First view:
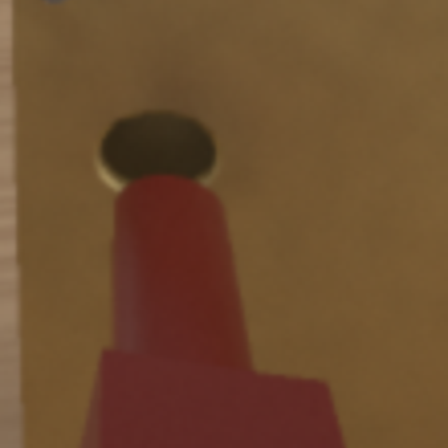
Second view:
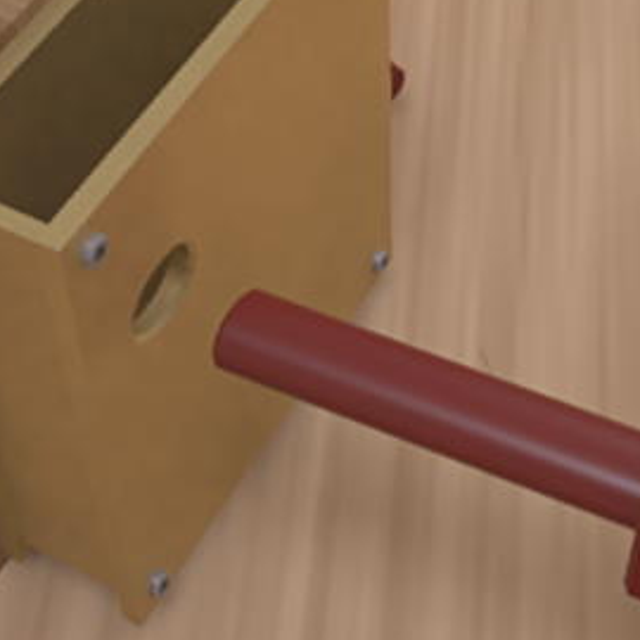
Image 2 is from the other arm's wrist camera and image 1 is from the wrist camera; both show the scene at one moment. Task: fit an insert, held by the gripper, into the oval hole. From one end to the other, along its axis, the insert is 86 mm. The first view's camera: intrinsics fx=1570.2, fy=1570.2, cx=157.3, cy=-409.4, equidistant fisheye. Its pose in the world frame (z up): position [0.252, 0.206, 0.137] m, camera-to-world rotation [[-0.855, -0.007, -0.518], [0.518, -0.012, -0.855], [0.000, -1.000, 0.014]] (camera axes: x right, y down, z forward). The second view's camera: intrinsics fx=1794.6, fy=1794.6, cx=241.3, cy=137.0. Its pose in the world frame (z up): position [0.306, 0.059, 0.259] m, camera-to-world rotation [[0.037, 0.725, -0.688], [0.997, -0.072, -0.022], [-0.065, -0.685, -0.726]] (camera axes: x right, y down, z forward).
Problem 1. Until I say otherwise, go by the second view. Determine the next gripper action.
Tilt the insert's rear end 2.8 deg toward the bottom of the picture, pivoting on its tip. Twist it 11.3 deg anticlockwise, as seen from its rear end. Shift the insert 0.6 mm toward the top of the picture and 4.2 mm toward the viewer. Then slide it straight in.
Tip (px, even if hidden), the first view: x=169, y=211
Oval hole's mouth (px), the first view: x=157, y=156
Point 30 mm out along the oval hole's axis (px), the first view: x=149, y=246
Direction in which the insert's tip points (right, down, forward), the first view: [-0.02, 0.02, 1.00]
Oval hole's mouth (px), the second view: x=164, y=291
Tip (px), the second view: x=233, y=326
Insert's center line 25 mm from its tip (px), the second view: x=400, y=389
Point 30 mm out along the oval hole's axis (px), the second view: x=357, y=376
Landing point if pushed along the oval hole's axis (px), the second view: x=173, y=300
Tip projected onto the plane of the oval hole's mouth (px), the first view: x=171, y=183
